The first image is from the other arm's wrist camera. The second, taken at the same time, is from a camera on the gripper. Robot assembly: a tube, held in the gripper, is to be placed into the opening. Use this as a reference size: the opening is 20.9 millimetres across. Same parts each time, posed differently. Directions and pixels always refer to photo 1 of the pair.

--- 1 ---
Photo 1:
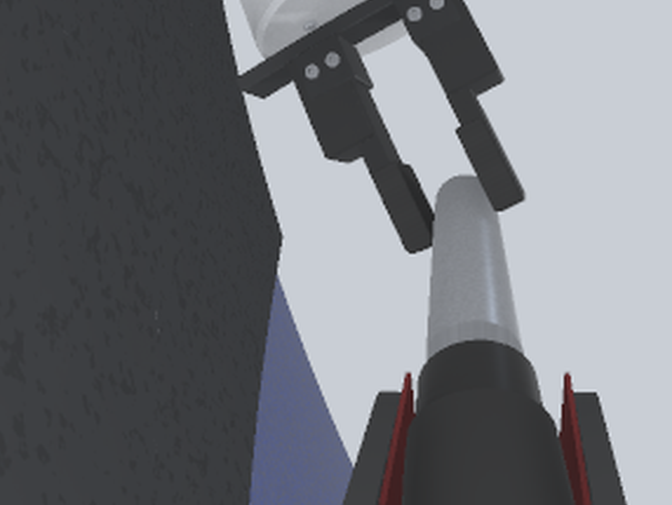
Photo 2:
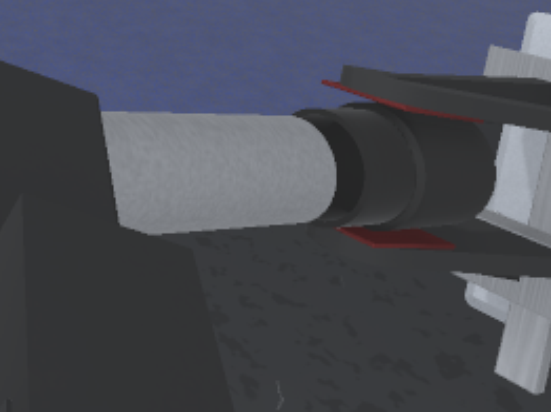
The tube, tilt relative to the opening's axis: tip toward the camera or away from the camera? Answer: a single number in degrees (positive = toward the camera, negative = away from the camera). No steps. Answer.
0
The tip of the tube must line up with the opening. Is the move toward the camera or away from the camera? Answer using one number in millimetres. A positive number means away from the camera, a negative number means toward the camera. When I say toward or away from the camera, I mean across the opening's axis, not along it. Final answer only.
0
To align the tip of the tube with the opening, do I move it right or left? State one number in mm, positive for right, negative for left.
0
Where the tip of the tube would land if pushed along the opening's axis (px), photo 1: [477, 386]

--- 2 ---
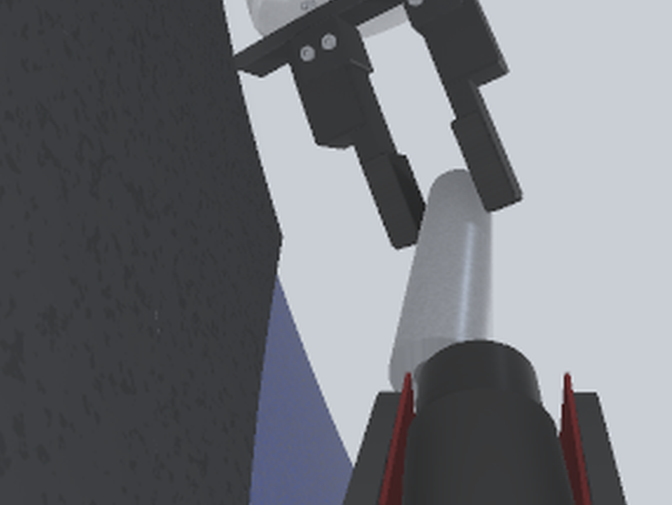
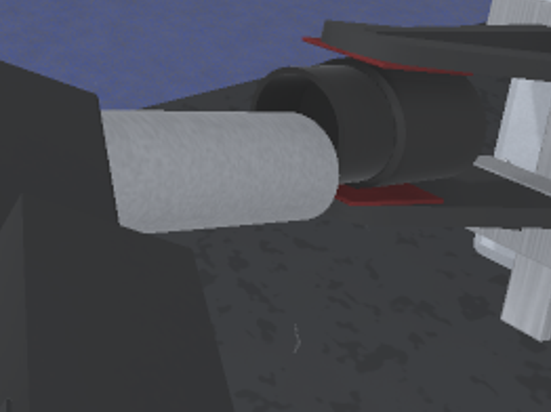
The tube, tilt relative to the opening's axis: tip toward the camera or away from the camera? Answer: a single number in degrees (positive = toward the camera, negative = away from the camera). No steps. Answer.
-2
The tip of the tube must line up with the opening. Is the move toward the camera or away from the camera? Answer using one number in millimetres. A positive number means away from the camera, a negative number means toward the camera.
+2
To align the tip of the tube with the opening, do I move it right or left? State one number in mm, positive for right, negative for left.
+7
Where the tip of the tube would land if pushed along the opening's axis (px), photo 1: [440, 380]

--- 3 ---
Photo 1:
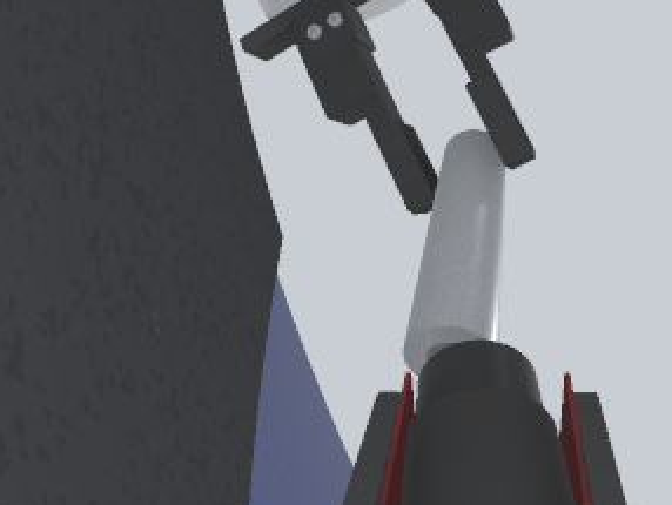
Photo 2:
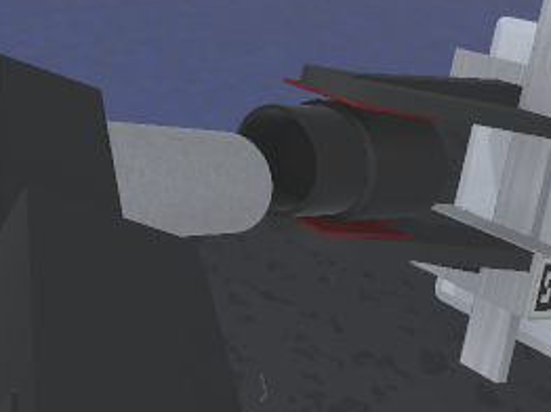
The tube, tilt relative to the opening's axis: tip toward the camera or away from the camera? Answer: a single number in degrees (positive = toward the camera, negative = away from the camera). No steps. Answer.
-12
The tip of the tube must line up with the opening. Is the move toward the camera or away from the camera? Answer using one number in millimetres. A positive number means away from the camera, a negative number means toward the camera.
-2
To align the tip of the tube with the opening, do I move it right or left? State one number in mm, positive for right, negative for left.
+5
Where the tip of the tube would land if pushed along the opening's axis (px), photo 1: [450, 394]

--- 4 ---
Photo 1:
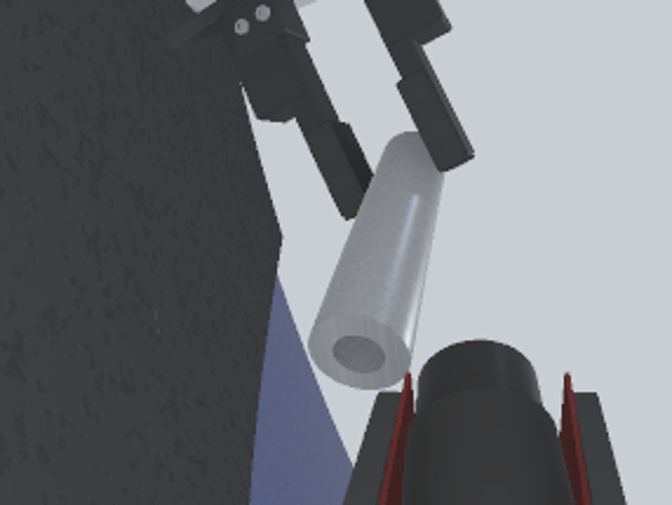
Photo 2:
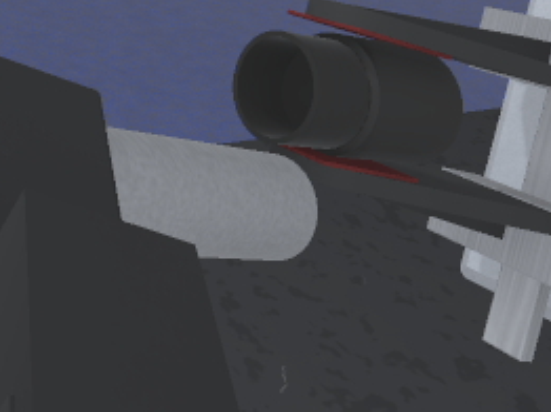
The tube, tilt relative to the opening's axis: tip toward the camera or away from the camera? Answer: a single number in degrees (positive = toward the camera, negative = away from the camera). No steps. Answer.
-8
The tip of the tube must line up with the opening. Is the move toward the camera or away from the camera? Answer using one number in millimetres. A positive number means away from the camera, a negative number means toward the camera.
+5
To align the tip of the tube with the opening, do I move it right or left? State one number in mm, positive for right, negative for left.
+23
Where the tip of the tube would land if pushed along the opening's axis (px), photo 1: [357, 360]

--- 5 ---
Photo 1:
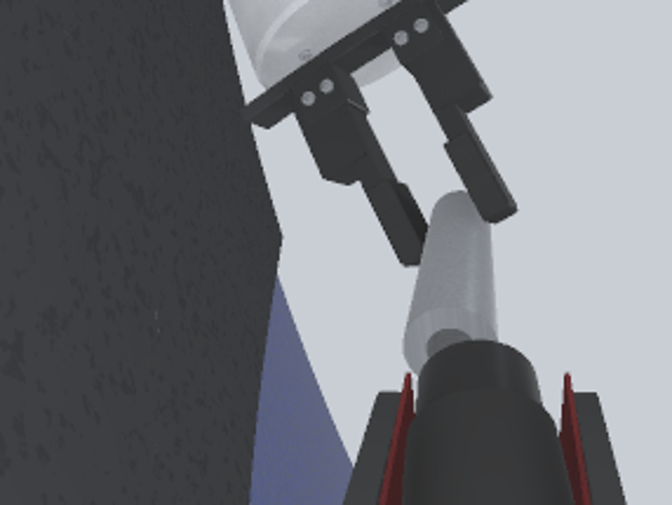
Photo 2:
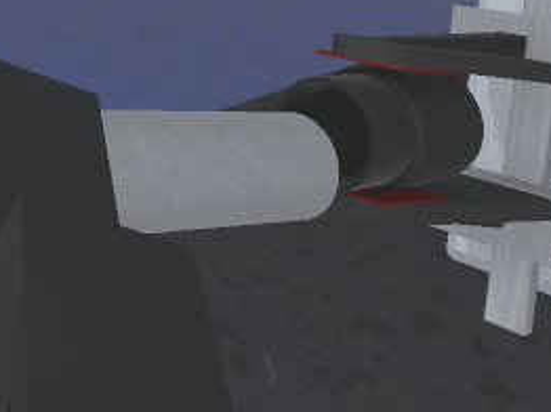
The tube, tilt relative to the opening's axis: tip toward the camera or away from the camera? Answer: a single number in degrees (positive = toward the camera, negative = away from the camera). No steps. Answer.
+5
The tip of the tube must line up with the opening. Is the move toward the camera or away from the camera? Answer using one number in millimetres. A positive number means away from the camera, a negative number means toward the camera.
+1
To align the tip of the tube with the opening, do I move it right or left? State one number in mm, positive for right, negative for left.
+5
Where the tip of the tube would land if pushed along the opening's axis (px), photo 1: [451, 383]
